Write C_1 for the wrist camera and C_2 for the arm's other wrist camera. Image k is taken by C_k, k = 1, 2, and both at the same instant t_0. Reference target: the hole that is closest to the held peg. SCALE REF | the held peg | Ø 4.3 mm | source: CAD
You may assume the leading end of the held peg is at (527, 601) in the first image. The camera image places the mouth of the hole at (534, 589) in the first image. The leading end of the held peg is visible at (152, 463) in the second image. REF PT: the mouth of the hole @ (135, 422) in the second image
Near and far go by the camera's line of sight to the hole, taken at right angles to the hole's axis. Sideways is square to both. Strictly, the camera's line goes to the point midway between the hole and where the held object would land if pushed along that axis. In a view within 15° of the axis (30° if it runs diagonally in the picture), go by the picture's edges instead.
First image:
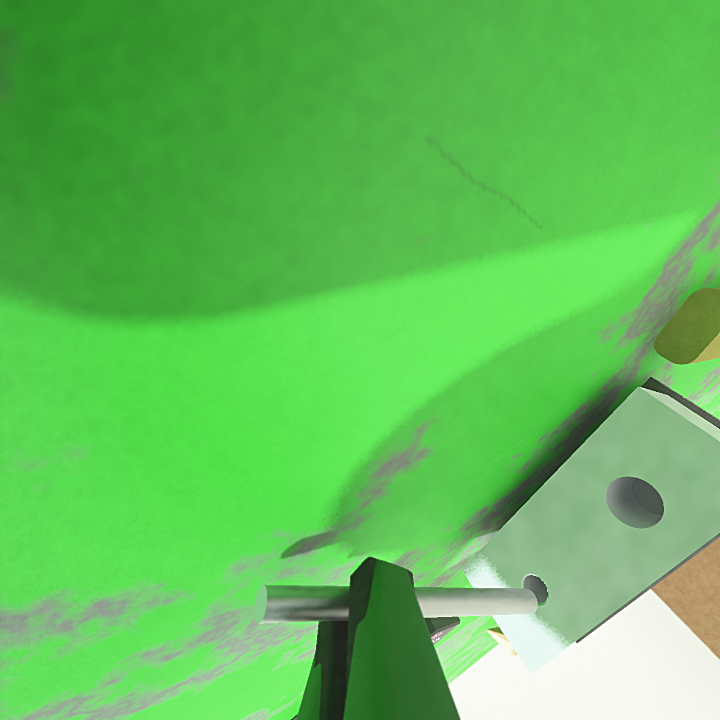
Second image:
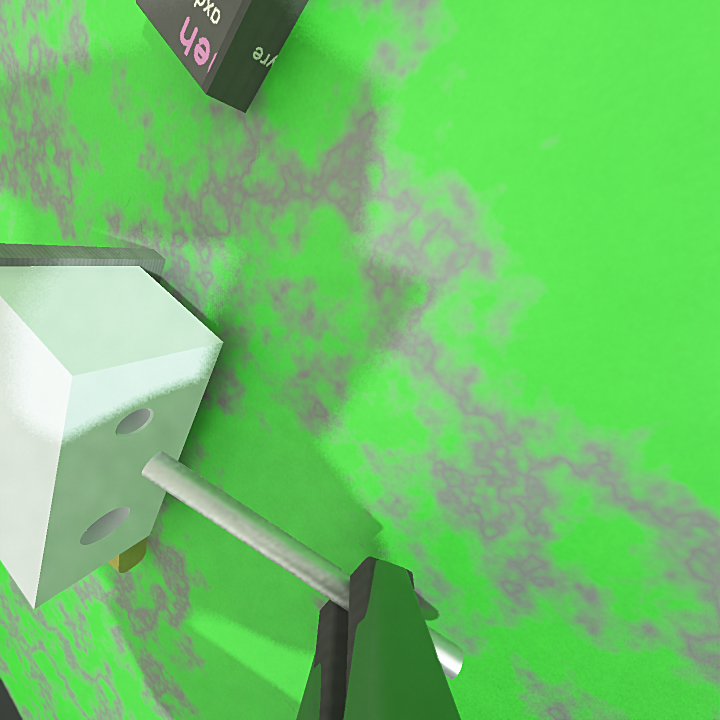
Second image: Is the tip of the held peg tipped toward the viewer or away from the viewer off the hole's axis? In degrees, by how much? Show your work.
If it were straight, the held peg would be seen about 64° from end-on
It's seen about 73° from end-on
Its rear end leans 73 - 64 = 9° away from the viewer, so its tip points toward the viewer
So: toward, 9 degrees
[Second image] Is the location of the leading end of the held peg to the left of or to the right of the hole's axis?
left
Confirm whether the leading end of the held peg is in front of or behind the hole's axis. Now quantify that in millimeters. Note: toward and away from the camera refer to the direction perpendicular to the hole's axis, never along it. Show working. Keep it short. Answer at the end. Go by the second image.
The second image: tip at (152, 463), hole at (135, 422)
The first image: tip at (527, 601), hole at (534, 589)
Let g be the gap along the axis, d the offset away from the second image's camera, and s the offset to the right in the second image
s ≈ -1.9 mm
In the second image it looks 6.5 mm out along the axis: 0.86 g + 0.52 d + 0.01 s = 6.5
In the first image it looks 2.3 mm out along the axis: 0.53 g - 0.66 d + 0.53 s = 2.3
Solving: g = 7.1 mm, d = 0.7 mm
So: behind, 0.7 mm
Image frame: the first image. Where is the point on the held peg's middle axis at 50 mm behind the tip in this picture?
(295, 603)
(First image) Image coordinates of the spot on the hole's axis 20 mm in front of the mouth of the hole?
(483, 618)
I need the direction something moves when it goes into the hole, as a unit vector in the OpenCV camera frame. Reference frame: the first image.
[0.75, 0.13, 0.64]
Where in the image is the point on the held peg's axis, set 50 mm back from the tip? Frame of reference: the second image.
(427, 643)
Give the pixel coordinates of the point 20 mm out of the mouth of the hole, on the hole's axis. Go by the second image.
(216, 511)
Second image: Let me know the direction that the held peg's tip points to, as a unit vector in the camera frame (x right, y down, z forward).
[-0.84, -0.54, 0.02]
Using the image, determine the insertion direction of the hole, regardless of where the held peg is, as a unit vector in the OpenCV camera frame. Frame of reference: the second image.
[-0.75, -0.61, 0.26]
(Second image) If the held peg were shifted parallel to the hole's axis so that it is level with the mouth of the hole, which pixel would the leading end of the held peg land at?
(125, 432)
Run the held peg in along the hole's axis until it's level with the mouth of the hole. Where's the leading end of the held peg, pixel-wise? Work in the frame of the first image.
(543, 591)
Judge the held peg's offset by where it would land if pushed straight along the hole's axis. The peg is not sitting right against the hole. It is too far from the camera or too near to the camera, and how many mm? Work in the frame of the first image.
Too near to the camera, by 1.7 mm.
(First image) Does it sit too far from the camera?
No.
